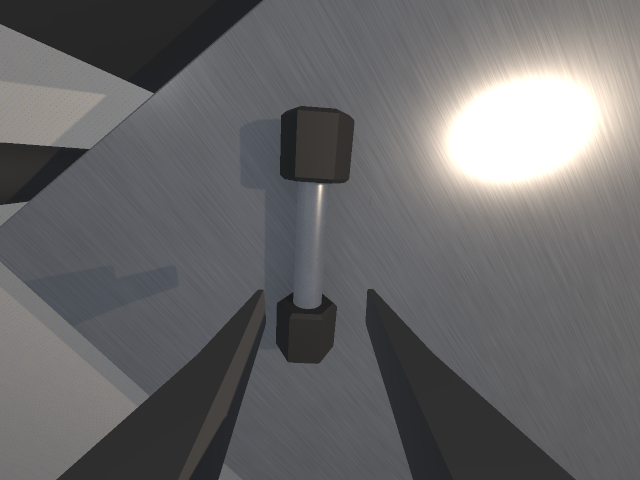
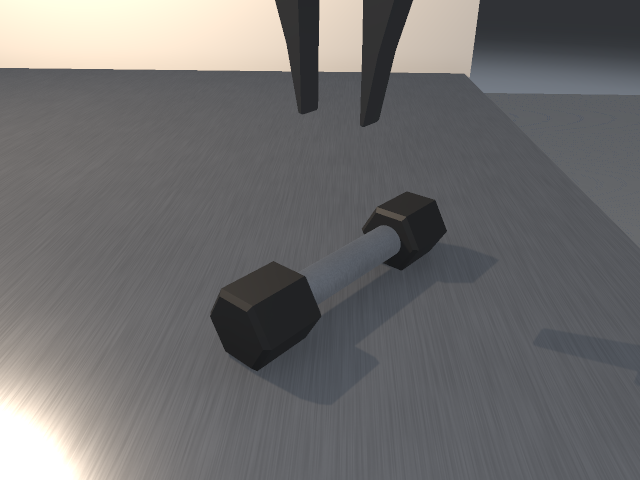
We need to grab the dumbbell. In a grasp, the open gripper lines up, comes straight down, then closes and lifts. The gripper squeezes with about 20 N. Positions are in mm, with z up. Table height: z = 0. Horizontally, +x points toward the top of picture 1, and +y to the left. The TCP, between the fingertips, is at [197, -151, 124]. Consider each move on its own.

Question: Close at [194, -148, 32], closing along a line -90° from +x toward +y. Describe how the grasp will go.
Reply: It slips out of the fingers as they lift.

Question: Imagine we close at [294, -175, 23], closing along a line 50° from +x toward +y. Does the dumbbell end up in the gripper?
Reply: No

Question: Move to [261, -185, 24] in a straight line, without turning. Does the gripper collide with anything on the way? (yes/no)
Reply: yes

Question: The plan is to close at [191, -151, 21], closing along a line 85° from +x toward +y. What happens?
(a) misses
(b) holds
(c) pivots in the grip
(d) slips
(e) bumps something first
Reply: b
